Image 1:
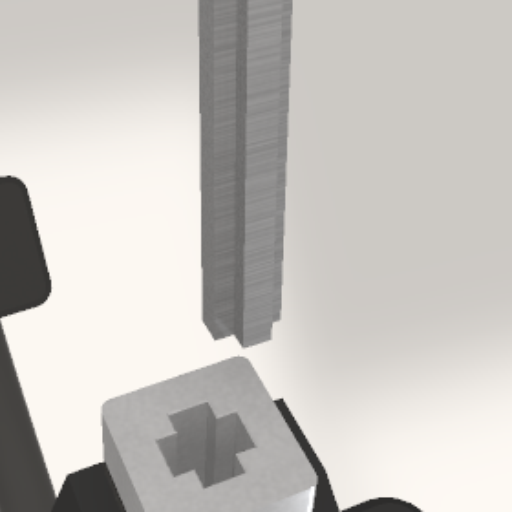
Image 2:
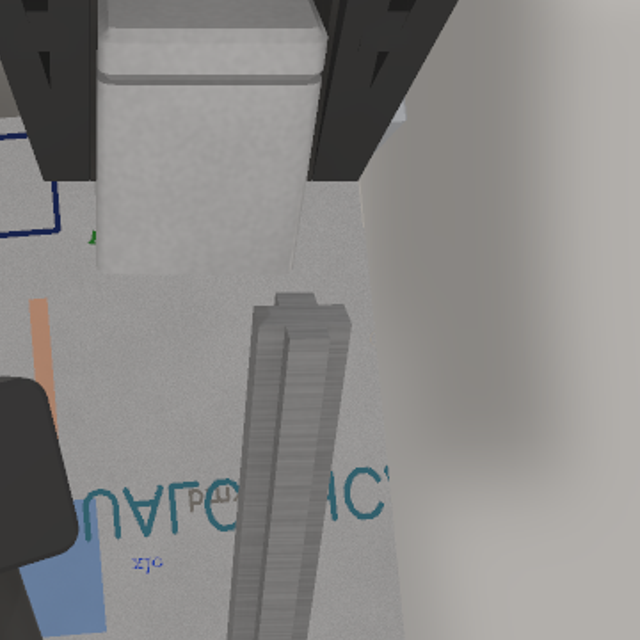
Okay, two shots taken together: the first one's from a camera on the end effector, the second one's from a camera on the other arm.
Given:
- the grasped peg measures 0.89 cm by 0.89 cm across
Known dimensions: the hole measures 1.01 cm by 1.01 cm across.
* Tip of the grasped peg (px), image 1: x=241, y=320
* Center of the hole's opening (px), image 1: x=206, y=442
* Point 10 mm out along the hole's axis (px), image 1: x=208, y=387
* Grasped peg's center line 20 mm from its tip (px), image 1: x=243, y=189
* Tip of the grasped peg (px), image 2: x=301, y=314
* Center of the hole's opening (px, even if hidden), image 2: x=188, y=220
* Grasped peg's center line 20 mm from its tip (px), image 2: x=284, y=476
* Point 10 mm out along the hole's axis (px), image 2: x=183, y=299
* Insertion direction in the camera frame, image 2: [0.00, -0.75, -0.66]
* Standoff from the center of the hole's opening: 0.3 cm
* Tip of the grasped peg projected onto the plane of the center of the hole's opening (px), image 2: x=305, y=290
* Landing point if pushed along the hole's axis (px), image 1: x=240, y=335

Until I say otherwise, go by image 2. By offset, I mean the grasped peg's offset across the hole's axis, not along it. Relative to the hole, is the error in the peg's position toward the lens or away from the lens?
Toward the lens

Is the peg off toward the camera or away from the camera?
toward the camera

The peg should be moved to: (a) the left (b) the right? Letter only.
a

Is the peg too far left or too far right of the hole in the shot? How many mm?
Right, 12 mm

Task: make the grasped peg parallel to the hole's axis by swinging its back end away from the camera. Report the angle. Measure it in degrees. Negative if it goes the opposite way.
6

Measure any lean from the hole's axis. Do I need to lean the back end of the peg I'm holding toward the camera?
No.

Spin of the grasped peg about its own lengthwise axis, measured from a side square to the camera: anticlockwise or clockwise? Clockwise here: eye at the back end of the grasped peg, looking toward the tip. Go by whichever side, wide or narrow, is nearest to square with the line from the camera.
Clockwise

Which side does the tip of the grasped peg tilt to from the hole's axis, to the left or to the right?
Left
